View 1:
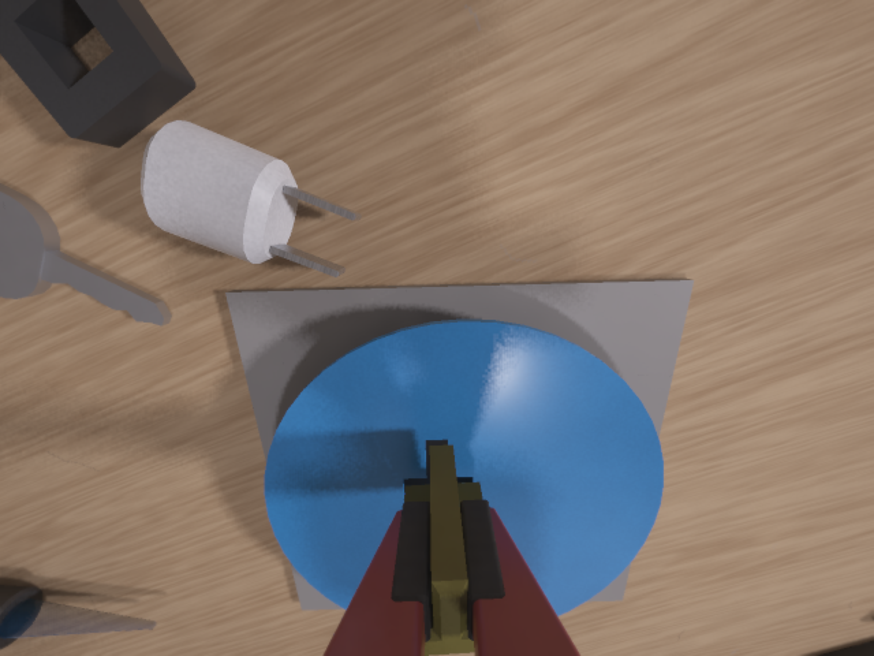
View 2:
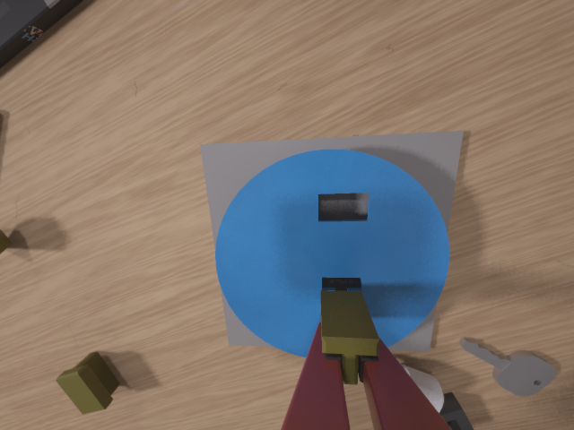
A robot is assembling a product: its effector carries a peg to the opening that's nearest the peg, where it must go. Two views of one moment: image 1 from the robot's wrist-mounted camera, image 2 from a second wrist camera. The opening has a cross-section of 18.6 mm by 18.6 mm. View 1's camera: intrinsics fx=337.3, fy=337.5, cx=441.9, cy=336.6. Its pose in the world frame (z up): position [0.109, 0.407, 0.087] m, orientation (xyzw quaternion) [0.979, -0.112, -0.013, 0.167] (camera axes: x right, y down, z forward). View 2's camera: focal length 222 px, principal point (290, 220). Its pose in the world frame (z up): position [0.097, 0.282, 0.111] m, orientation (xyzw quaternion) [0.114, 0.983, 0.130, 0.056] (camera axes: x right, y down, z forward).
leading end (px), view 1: (442, 471)
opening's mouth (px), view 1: (437, 470)
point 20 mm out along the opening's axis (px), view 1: (437, 539)
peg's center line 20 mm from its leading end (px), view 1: (446, 551)
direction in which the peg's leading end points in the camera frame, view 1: [-0.04, -0.39, 0.92]
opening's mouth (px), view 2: (341, 294)
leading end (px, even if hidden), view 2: (340, 307)
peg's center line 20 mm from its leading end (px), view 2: (345, 338)
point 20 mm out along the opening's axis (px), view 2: (348, 324)
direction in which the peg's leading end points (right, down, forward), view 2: [0.11, -0.21, 0.97]
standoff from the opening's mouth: 4.6 mm
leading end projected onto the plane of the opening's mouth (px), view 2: (338, 301)
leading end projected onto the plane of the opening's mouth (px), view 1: (441, 458)
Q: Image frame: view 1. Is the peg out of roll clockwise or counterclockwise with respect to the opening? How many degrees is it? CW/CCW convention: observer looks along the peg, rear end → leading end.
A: 0.0°
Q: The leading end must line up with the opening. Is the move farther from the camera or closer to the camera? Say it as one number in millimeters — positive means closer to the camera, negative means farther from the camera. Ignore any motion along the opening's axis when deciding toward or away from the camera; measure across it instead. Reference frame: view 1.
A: -3.5
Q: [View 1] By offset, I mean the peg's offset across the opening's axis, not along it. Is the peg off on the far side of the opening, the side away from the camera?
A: No
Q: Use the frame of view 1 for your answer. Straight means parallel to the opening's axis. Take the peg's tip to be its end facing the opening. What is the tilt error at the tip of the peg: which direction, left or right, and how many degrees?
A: Left, 1.7°
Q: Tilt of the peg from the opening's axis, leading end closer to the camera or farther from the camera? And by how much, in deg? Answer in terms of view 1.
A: 3.5° closer
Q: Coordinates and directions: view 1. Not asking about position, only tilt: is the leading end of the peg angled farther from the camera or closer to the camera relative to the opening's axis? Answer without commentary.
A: closer
